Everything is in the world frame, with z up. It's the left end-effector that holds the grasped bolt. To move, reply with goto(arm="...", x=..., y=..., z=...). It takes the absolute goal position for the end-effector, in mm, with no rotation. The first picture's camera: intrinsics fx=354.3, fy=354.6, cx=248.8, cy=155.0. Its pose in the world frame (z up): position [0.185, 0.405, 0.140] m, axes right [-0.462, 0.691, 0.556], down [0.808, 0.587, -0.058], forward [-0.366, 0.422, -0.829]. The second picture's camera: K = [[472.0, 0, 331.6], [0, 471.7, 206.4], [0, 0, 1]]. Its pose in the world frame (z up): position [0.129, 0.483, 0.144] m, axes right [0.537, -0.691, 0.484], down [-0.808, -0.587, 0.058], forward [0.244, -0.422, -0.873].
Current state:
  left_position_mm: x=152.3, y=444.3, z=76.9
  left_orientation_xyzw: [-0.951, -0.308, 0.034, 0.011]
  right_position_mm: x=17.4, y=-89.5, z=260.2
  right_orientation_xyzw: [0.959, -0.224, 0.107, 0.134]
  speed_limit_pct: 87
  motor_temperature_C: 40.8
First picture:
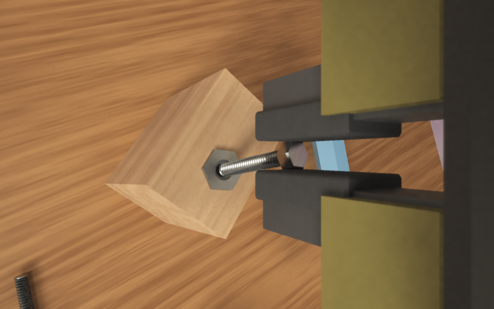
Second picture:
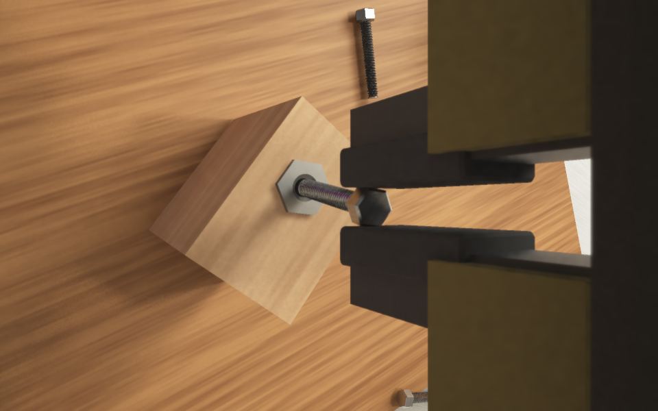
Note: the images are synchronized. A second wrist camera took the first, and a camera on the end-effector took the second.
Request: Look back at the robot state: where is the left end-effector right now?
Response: x=152.3, y=444.3, z=76.9

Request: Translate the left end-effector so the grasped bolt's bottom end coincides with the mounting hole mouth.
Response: goto(arm="left", x=152.3, y=444.3, z=76.6)
